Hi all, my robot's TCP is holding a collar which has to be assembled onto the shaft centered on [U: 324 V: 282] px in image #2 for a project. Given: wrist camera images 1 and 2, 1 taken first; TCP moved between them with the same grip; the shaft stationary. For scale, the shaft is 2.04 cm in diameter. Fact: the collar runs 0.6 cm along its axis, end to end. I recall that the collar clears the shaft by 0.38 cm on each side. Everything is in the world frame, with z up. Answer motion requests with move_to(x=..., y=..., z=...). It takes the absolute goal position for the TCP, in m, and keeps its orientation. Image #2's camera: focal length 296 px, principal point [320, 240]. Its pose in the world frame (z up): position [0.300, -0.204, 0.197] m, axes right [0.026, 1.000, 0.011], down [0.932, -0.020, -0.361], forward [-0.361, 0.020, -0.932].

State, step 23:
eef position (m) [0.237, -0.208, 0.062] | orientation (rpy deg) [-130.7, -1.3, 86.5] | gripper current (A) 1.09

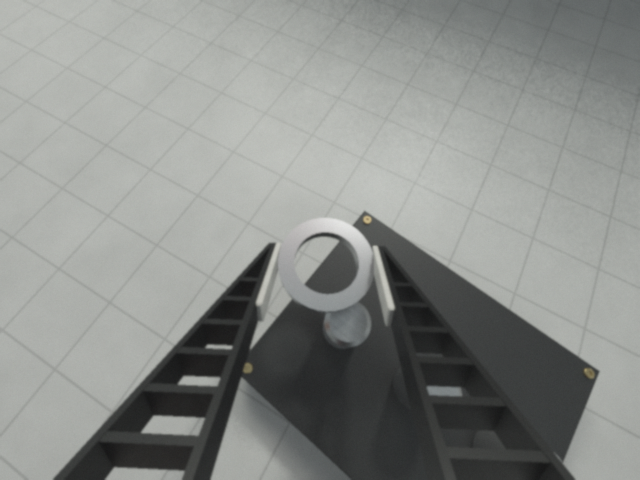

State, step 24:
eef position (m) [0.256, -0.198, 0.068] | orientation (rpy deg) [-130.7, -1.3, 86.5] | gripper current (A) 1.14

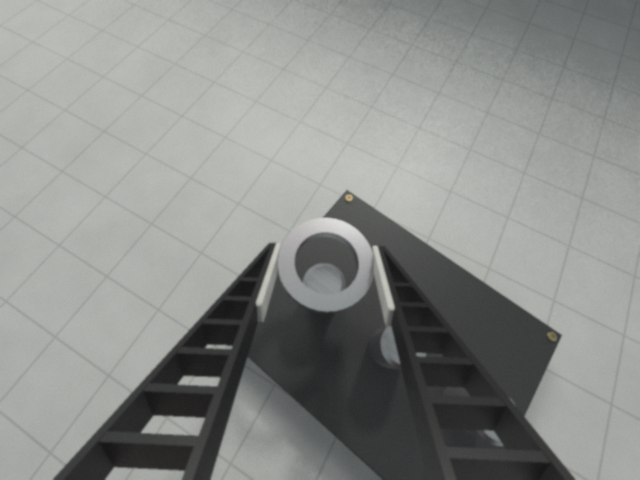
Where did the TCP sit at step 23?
[0.237, -0.208, 0.062]
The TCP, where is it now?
[0.256, -0.198, 0.068]
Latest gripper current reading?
1.14 A
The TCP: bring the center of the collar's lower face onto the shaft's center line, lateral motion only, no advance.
move_to(x=0.261, y=-0.198, z=0.068)
